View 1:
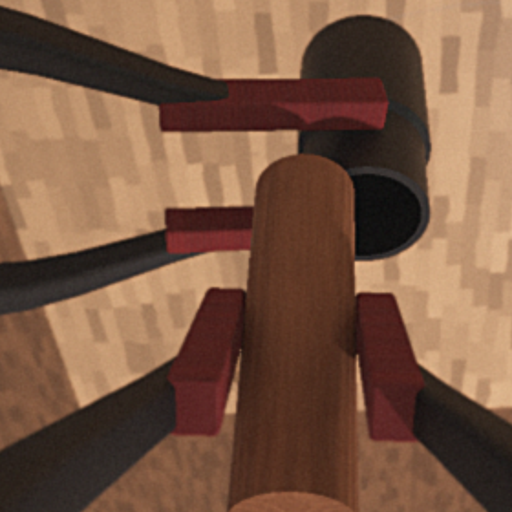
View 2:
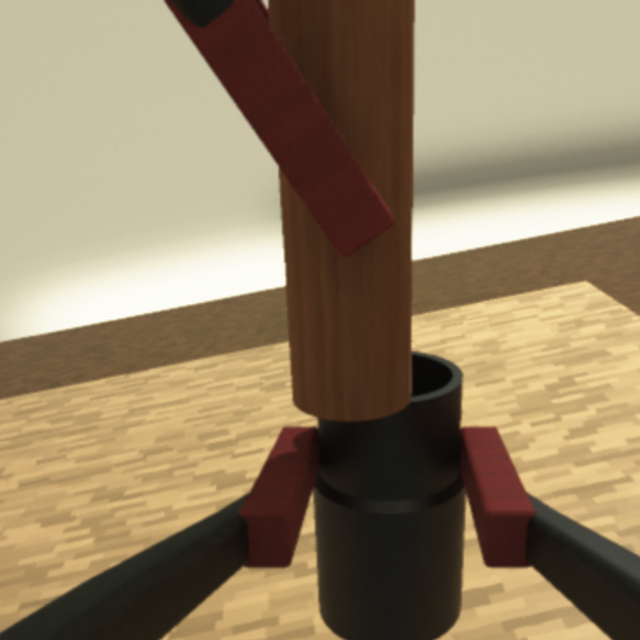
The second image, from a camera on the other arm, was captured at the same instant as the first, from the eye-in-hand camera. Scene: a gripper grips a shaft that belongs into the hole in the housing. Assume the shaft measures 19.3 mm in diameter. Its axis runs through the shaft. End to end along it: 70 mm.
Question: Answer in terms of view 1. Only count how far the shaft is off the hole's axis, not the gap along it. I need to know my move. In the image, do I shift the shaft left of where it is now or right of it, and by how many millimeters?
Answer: Right of it, 12.2 mm
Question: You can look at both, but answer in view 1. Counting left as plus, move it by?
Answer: -12.2 mm
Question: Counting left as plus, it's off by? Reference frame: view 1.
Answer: 12.2 mm
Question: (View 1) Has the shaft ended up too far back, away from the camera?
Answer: No
